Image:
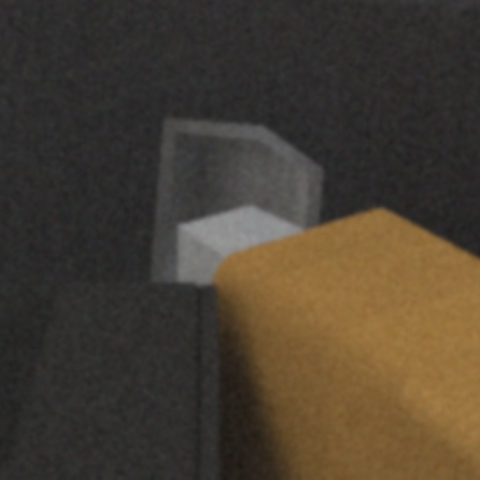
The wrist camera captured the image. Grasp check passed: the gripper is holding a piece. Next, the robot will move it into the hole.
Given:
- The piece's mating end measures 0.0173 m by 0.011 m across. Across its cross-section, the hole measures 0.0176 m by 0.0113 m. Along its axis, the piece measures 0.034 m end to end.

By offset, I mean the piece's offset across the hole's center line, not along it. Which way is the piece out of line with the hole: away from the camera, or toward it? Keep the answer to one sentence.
It is out of line away from the camera.

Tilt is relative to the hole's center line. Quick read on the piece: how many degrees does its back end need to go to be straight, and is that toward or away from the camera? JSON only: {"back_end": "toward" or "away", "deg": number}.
{"back_end": "toward", "deg": 4}

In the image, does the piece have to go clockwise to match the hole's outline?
Yes.

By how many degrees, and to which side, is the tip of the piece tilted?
34° to the left

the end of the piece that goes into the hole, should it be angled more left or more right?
right

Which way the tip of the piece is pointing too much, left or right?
It points too much to the left.
